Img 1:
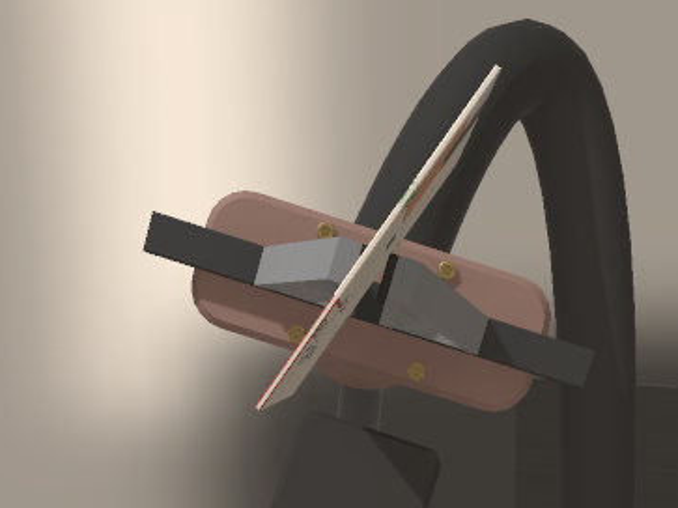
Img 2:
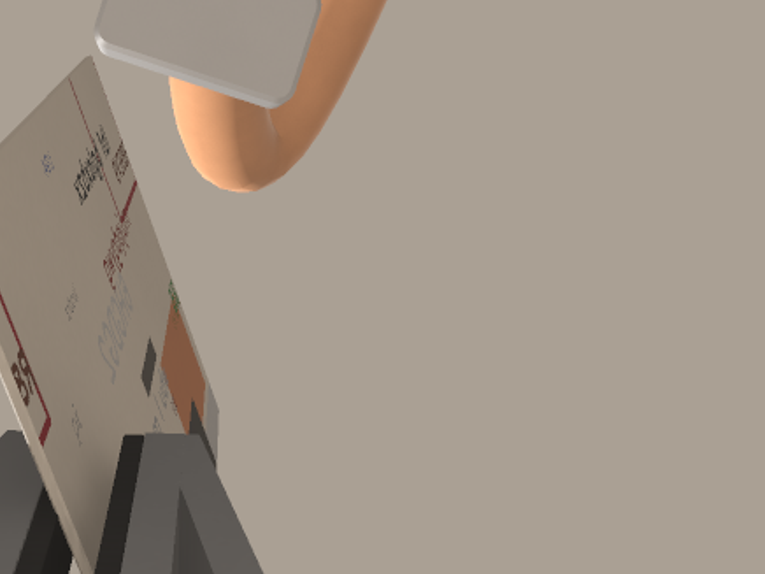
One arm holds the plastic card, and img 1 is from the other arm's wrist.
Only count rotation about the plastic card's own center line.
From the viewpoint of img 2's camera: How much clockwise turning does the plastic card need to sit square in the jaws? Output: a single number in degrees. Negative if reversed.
19.6
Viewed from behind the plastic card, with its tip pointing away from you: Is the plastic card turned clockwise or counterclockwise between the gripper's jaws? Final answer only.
Counterclockwise
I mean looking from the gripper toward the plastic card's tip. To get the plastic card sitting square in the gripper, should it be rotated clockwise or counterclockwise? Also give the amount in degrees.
Clockwise, 19.6°
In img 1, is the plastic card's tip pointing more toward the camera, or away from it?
Toward
